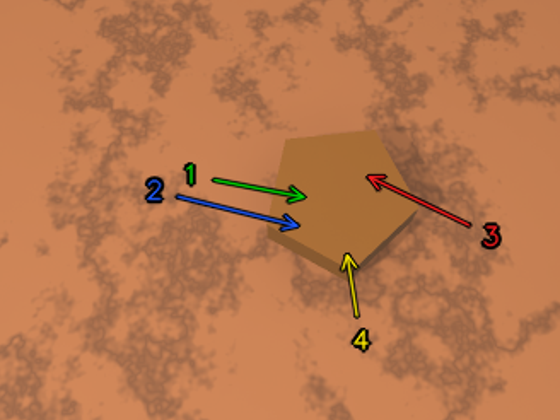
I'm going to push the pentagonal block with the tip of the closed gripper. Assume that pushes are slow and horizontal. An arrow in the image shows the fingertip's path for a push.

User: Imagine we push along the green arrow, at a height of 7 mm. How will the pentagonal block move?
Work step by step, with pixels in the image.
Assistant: The push goes from (214, 180) to (303, 197).
In the image, it goes mostly right.
The center of mass is at (337, 200).
The push's line passes through the center of mass.
Pushing right, through the center of mass, slides it with almost no turn.
Answer: It slides along with almost no turn.
